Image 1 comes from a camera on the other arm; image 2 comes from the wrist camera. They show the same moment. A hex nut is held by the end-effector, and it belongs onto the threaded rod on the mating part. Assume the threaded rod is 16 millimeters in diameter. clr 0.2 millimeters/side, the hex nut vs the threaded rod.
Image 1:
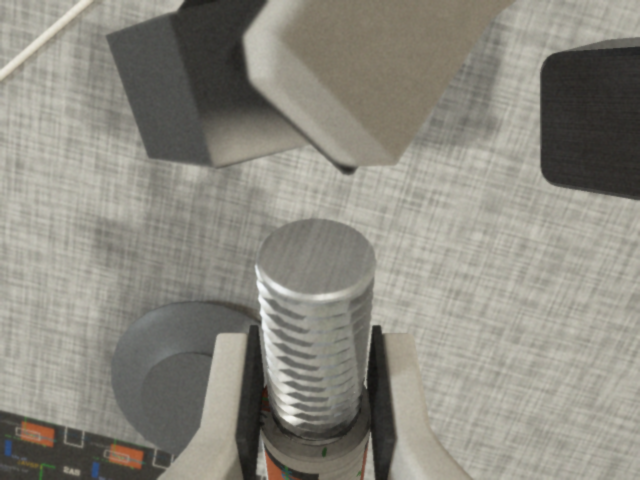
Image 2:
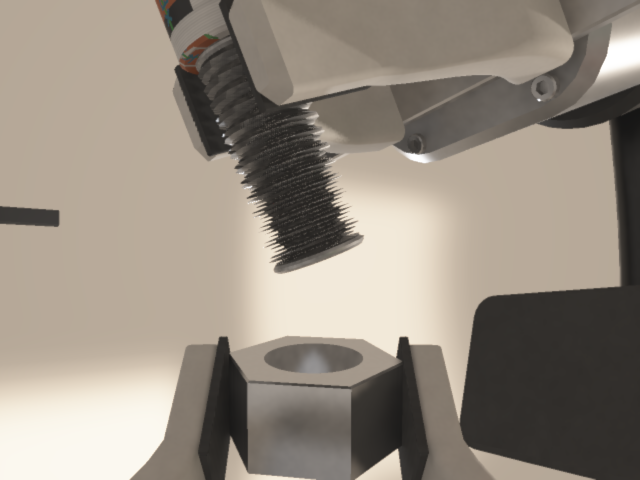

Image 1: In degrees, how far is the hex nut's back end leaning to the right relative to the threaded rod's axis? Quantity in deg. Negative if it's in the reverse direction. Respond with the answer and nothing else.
-11
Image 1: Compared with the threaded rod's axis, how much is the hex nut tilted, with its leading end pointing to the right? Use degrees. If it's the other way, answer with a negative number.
+11
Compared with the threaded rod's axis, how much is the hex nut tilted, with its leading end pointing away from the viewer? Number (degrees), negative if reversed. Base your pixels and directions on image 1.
-17
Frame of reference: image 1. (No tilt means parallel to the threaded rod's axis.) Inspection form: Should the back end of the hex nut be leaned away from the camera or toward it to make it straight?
The back end should be leaned 17° toward the camera.
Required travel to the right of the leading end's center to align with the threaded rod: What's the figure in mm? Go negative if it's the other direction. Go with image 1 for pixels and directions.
+4.5
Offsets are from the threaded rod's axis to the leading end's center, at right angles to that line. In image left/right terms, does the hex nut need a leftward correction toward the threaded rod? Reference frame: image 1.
No
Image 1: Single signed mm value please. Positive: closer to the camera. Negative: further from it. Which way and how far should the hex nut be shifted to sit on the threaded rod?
5.2
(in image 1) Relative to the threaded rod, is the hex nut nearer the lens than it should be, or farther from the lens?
Farther
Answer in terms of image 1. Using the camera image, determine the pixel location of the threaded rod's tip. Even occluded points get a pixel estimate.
(315, 253)
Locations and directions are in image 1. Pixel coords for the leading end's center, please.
(275, 128)
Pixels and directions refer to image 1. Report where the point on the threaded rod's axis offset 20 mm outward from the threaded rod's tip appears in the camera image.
(316, 109)
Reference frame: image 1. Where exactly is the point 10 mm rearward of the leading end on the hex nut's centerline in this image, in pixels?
(253, 38)
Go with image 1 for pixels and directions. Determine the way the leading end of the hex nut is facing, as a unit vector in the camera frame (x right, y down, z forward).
[0.21, 0.90, 0.39]
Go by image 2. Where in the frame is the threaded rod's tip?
(319, 257)
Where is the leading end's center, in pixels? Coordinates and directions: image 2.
(313, 356)
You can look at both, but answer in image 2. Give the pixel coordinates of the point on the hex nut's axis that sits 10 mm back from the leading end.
(313, 416)
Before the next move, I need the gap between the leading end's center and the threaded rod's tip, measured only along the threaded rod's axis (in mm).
15.1
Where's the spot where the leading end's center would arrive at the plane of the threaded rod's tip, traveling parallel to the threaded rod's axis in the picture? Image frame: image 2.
(281, 271)
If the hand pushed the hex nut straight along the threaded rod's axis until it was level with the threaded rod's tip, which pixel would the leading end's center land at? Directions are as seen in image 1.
(280, 228)
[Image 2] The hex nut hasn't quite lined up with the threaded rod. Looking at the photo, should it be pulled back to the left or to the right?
It should be pulled back to the right.
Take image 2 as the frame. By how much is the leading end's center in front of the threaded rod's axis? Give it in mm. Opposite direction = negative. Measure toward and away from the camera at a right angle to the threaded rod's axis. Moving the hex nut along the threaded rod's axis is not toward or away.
-1.6
